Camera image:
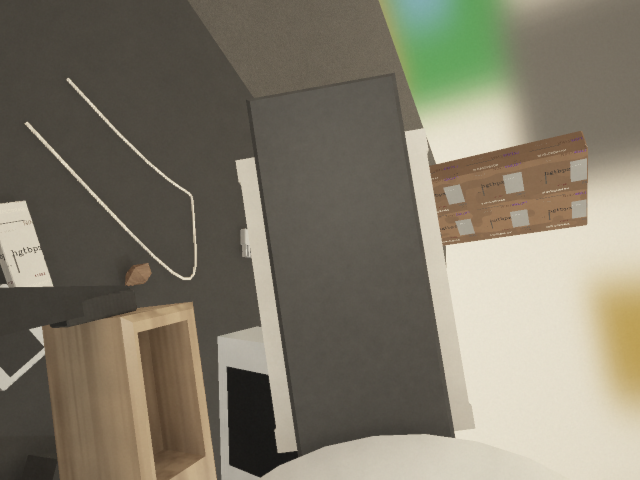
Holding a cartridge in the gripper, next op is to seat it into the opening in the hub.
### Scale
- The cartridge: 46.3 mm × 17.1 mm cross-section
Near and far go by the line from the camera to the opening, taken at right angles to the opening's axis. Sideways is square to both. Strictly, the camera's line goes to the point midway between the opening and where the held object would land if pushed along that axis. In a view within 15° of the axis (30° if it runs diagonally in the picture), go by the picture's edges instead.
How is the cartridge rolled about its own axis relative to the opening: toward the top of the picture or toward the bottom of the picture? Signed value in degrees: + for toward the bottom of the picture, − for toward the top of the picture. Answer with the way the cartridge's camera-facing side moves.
-2

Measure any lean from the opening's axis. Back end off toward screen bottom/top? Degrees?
Toward screen bottom, 8°

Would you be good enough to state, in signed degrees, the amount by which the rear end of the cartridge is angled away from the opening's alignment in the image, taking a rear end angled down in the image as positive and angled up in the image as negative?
+8°

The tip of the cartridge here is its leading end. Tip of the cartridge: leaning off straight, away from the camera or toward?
Away

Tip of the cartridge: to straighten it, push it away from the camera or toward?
Toward

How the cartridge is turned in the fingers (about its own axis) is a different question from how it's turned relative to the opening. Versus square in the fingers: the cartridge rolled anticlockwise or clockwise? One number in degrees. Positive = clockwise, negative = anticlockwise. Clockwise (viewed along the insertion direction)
3

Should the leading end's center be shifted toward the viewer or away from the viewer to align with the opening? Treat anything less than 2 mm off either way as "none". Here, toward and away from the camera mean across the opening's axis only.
Toward

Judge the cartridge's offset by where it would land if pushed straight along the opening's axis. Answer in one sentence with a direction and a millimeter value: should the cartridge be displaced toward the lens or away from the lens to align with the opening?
It should be displaced 3.9 mm toward the lens.

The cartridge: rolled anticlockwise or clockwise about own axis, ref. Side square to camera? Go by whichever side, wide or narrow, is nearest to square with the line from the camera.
Anticlockwise

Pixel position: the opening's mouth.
[173, 397]

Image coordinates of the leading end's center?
[237, 402]

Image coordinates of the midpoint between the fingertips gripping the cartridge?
[374, 432]

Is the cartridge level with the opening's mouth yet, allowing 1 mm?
No

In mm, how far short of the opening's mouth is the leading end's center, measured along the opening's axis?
26.4 mm

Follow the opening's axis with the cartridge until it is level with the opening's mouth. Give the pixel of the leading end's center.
[182, 399]
